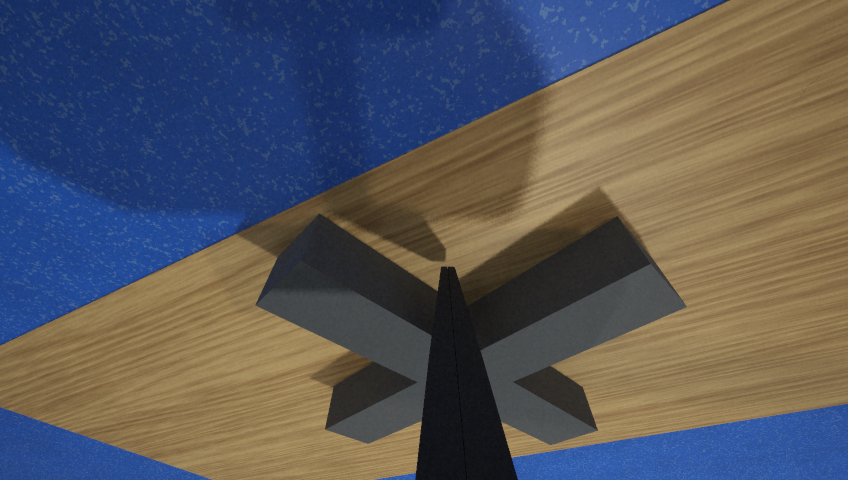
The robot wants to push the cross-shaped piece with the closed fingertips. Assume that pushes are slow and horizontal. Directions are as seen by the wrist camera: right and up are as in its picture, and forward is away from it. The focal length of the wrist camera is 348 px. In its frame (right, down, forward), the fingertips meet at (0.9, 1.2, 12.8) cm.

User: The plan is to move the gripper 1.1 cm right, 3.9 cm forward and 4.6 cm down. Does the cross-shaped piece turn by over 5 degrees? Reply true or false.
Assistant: false
